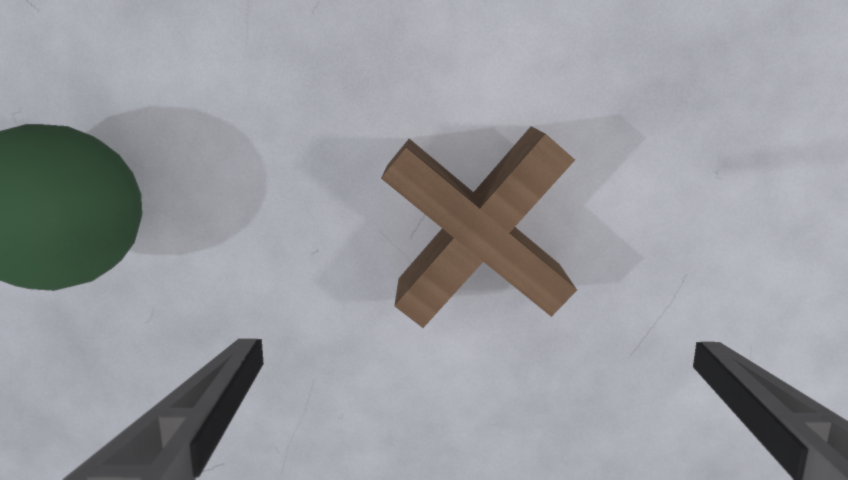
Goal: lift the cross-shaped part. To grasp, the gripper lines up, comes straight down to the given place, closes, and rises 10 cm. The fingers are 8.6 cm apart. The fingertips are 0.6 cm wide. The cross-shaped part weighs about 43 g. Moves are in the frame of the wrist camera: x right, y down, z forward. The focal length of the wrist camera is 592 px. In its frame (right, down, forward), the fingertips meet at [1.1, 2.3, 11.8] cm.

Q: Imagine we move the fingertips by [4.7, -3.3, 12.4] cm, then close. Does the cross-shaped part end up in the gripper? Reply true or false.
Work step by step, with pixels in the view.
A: Open fingertips: [459, 213] and [669, 214]
Their height above the table: 0.8 cm
Way in: a finger hits the cross-shaped part at [460, 234].
Answer: false

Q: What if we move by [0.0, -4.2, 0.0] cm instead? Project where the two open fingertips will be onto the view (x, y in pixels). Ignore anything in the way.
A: [262, 139] and [693, 141]

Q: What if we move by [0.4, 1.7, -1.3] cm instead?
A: [266, 461] and [752, 465]

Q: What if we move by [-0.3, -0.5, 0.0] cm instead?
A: [246, 328] and [677, 331]

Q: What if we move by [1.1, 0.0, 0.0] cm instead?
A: [317, 351] and [748, 354]

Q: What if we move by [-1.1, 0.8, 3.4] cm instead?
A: [255, 356] and [590, 359]

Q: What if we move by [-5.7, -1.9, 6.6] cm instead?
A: [136, 250] and [413, 252]

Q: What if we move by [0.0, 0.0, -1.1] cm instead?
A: [247, 362] and [720, 365]
